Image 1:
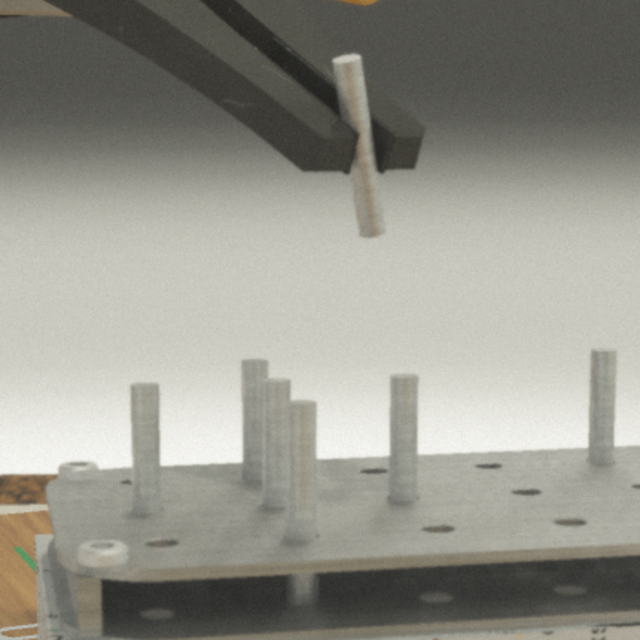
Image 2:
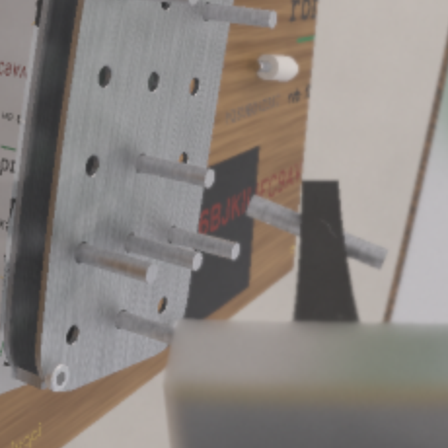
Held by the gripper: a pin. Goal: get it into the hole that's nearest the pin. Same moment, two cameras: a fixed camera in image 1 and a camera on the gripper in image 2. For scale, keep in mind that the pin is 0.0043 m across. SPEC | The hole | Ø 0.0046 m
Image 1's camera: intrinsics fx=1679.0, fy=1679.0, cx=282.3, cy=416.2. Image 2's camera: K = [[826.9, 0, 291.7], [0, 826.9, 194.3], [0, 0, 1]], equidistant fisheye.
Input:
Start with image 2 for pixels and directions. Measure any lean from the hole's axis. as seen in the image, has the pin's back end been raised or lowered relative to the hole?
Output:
it's been lowered.

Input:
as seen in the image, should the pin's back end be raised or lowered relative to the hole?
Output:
it should be raised.

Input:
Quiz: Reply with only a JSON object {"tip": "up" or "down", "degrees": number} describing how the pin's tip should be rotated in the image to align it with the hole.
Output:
{"tip": "down", "degrees": 9.3}

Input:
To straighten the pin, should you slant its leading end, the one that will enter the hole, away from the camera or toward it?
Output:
away

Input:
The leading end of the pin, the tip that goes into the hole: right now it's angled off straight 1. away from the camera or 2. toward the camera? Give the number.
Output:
2

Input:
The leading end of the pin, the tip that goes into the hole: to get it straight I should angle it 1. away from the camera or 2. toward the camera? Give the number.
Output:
1
